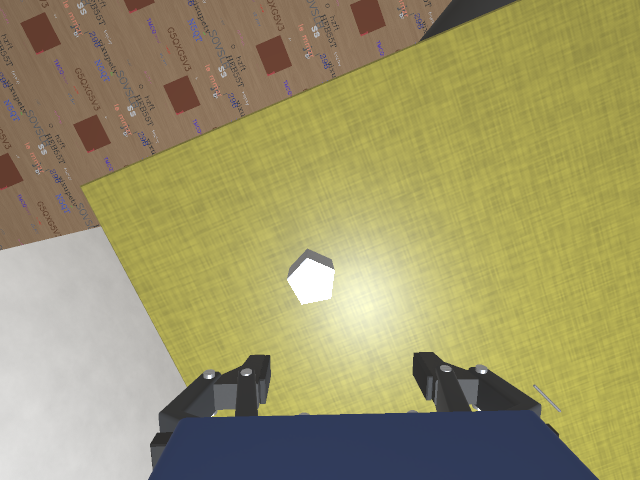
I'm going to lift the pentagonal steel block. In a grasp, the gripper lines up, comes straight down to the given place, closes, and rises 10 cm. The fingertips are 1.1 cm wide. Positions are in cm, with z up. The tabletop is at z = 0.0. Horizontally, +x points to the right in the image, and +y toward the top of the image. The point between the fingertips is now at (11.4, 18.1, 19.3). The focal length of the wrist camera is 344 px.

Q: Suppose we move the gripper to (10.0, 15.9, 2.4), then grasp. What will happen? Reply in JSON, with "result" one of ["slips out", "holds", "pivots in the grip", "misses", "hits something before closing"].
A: {"result": "holds"}

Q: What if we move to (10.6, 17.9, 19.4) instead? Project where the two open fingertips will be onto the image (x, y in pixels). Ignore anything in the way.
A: (253, 370) and (396, 367)

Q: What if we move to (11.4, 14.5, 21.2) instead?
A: (267, 465) and (421, 461)

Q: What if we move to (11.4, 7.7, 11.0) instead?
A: (286, 431) and (374, 429)

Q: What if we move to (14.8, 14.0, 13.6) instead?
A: (333, 375) and (435, 373)

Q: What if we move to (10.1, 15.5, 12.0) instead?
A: (264, 342) and (361, 341)

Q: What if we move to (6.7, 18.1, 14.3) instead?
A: (202, 322) and (312, 321)

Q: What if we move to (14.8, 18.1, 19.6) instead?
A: (343, 368) and (486, 365)

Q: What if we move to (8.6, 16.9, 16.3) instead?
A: (227, 356) and (347, 354)
